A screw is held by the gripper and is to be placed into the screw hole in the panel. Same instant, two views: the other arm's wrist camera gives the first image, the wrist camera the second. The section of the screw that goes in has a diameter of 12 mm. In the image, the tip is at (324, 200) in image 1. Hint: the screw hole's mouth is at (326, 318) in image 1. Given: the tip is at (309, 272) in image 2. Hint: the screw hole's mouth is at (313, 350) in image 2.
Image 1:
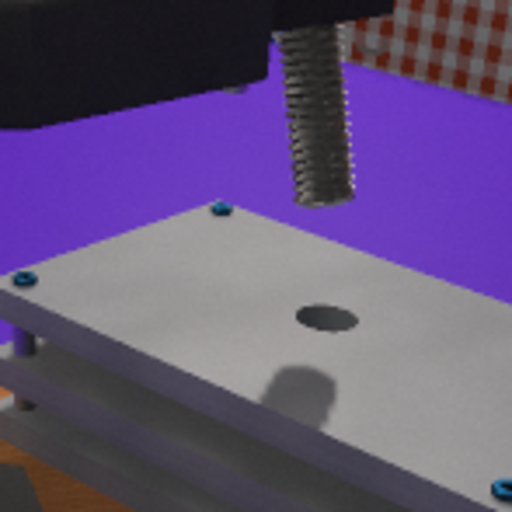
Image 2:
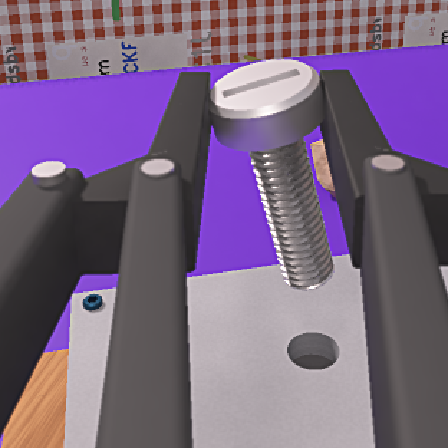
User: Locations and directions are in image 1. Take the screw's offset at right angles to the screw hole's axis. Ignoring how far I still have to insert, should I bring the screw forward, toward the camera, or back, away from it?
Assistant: I should bring it back.

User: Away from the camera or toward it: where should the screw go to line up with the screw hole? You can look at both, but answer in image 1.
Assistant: Away from it

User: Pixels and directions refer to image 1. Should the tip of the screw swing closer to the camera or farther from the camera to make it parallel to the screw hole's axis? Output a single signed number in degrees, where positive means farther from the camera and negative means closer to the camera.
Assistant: 6

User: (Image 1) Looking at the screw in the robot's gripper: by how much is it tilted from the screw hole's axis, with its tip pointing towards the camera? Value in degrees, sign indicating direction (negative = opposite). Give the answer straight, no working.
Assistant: 6

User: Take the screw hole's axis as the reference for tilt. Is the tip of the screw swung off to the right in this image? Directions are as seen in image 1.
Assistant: Yes.
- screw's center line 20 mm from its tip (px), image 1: (314, 91)
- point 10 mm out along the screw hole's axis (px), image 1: (332, 271)
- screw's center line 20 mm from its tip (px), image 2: (290, 200)
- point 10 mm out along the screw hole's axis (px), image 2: (314, 316)
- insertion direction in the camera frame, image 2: [0.00, 0.94, 0.34]
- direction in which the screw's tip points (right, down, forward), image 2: [0.21, 0.89, 0.41]
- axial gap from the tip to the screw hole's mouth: 24.1 mm
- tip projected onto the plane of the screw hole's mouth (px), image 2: (307, 359)
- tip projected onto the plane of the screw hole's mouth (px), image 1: (310, 318)
